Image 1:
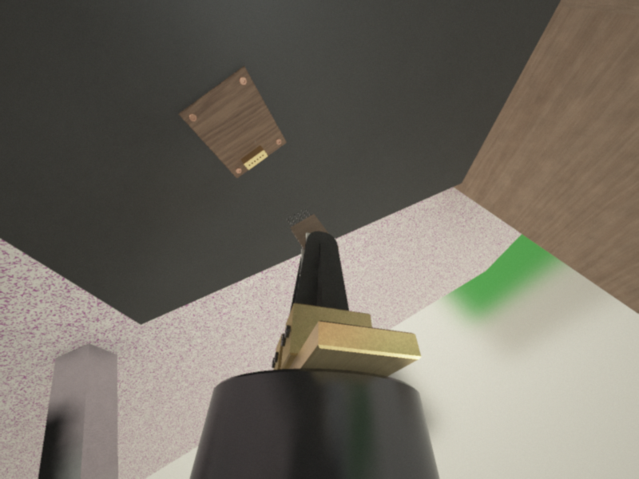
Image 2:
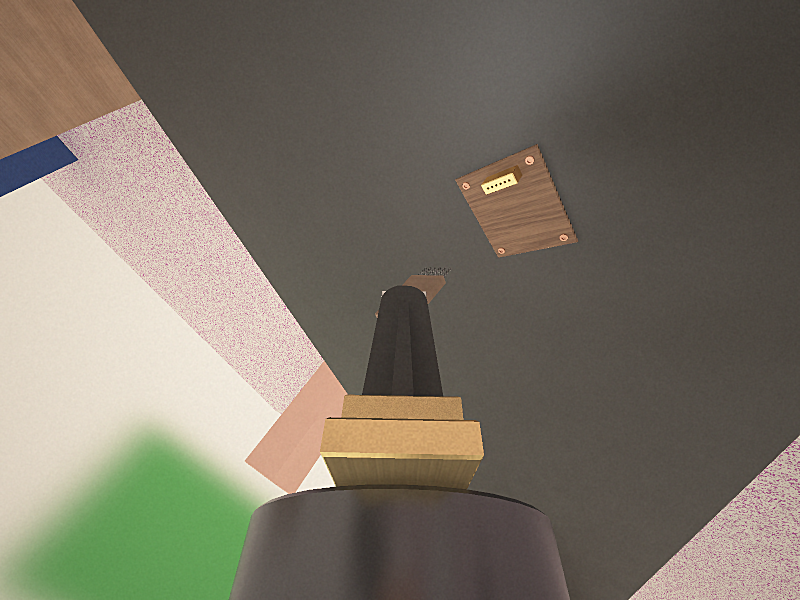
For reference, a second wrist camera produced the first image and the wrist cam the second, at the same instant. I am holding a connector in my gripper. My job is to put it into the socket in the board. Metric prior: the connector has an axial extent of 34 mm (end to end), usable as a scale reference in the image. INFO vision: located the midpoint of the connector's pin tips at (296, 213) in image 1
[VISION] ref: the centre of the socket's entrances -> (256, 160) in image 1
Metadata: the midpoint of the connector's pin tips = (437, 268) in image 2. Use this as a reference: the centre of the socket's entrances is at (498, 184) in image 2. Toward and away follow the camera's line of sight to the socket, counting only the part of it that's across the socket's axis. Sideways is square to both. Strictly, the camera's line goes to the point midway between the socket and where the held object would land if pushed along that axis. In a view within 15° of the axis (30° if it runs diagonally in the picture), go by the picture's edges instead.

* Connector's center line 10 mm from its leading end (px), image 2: (425, 281)
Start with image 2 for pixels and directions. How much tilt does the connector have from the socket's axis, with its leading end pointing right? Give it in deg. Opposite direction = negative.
5
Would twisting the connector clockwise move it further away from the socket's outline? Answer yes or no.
Yes
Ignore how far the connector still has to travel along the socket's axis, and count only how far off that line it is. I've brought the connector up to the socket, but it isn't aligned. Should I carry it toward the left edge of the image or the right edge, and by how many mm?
The right edge, 1 mm
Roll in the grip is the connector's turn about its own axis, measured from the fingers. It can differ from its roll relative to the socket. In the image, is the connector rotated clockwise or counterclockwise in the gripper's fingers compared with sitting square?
counterclockwise
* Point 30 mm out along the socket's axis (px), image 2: (476, 216)
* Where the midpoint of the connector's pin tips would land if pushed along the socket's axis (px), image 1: (258, 159)
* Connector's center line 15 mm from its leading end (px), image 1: (308, 230)
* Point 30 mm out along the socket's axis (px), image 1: (270, 181)
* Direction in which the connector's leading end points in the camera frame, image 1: [-0.51, -0.72, 0.48]
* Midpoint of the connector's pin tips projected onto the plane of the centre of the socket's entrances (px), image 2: (495, 185)
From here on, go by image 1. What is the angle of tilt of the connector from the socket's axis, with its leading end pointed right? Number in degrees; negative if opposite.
0
